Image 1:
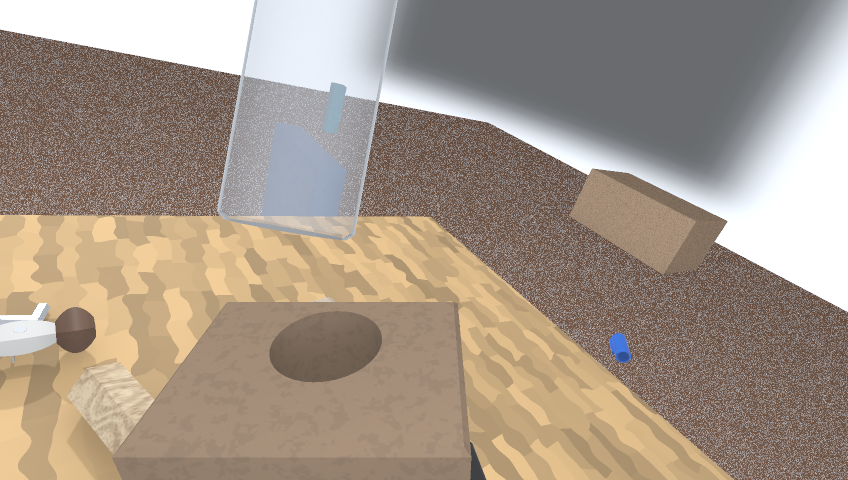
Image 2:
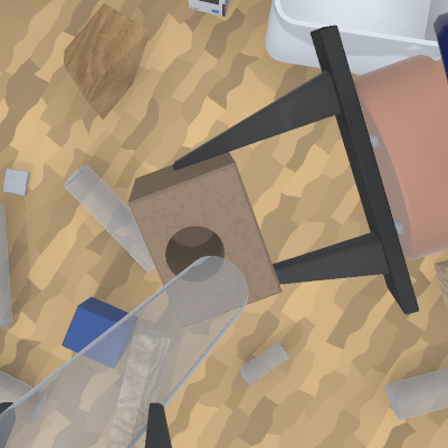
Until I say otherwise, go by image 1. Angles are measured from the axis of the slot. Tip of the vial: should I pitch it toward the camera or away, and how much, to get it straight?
Away, 21°

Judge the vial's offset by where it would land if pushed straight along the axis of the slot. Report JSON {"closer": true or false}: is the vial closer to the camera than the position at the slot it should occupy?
{"closer": true}

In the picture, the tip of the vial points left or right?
left

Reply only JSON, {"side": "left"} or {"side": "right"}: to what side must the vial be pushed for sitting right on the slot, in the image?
{"side": "right"}
